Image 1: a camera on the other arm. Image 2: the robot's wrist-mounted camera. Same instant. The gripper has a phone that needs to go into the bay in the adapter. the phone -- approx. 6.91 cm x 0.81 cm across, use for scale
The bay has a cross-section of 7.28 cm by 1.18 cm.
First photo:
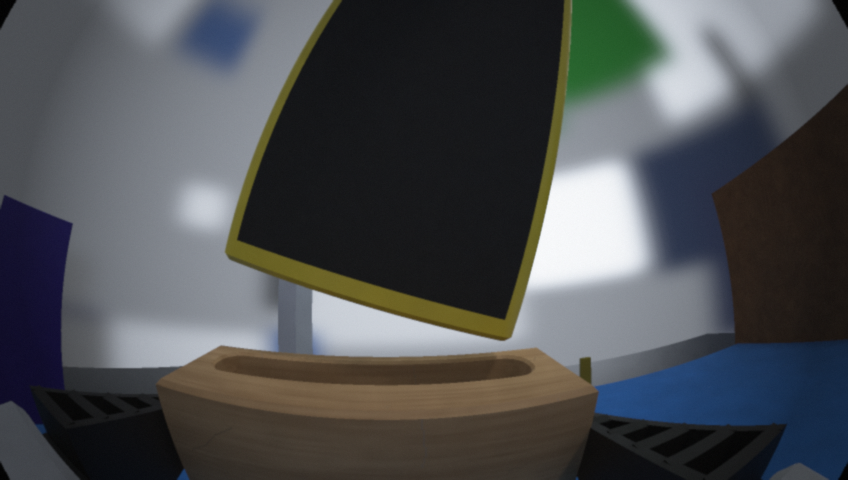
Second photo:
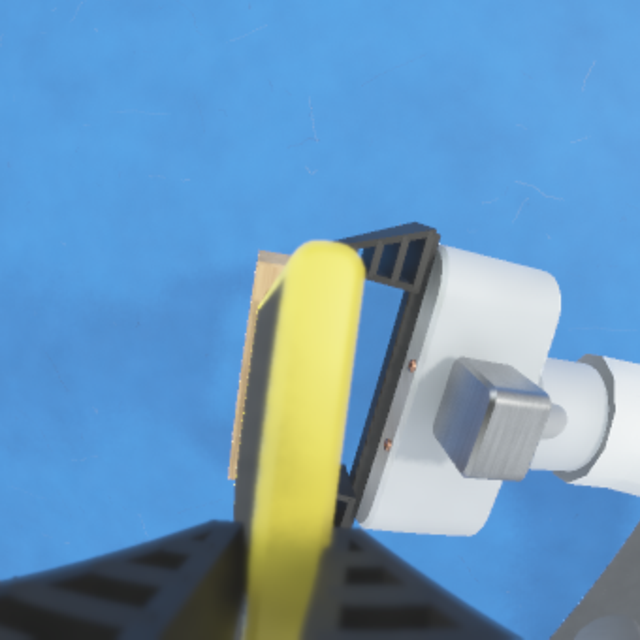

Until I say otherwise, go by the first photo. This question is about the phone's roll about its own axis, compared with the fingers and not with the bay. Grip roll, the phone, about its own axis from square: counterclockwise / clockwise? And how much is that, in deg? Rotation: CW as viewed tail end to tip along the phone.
Clockwise, 8 degrees
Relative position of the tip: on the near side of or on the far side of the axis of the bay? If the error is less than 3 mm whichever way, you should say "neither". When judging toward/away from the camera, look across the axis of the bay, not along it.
Far side
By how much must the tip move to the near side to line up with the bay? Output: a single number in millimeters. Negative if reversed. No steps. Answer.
4.0
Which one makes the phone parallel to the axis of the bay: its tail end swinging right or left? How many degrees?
Left, 16 degrees
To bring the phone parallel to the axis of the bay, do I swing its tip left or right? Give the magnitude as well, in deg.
Right, 16 degrees
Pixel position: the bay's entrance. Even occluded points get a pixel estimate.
(365, 371)
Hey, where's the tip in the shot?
(361, 302)
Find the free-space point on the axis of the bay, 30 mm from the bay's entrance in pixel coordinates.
(362, 229)
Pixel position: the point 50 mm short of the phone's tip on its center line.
(425, 94)
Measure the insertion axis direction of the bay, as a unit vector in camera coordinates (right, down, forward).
[0.00, 1.00, -0.01]
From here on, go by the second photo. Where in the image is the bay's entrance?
(268, 384)
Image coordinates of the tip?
(256, 401)
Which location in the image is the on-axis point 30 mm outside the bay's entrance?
(269, 420)
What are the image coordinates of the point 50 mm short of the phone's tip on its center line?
(261, 427)
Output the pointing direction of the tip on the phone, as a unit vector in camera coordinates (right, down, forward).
[-0.25, 0.23, 0.94]
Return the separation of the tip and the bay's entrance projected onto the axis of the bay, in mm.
14.5 mm
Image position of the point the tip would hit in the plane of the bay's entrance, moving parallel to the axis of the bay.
(257, 385)
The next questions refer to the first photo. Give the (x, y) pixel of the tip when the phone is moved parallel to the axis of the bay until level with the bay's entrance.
(363, 364)
